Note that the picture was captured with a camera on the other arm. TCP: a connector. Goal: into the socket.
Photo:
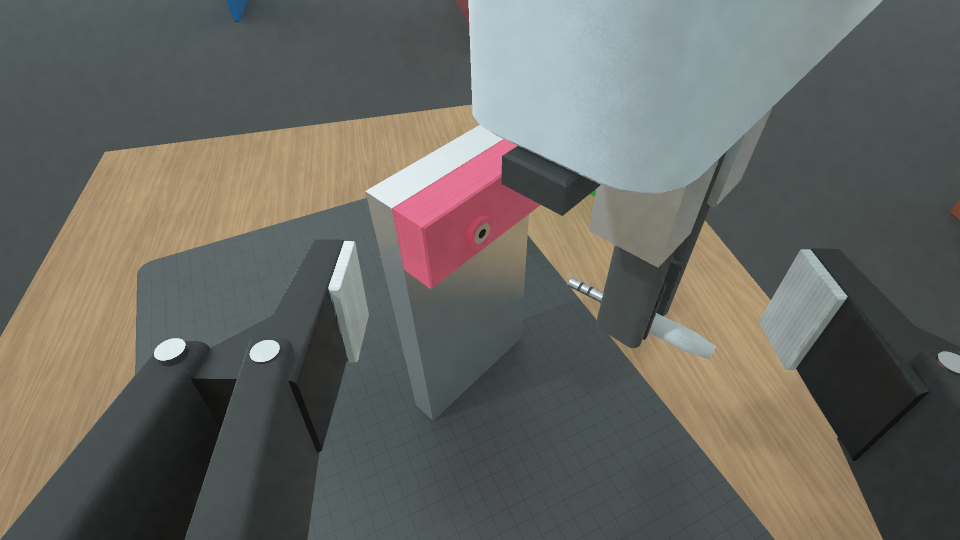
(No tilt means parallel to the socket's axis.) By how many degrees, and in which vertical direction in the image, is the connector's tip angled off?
4° down
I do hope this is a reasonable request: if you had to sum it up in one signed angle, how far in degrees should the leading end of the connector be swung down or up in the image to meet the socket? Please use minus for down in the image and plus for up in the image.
+4°
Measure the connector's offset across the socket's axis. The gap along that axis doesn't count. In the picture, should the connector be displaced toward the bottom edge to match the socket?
Yes
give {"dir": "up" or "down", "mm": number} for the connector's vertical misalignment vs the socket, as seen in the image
{"dir": "up", "mm": 2}
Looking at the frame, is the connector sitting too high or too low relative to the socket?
Too high
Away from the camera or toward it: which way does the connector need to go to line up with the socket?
away
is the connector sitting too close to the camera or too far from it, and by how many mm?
too close to the camera, 2 mm
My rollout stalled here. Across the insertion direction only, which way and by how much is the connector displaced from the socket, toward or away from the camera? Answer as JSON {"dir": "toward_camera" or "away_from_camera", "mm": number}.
{"dir": "toward_camera", "mm": 2}
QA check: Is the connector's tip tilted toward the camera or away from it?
The tip is tilted 3° toward the camera.
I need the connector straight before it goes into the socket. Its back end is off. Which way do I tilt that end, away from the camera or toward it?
Toward the camera.
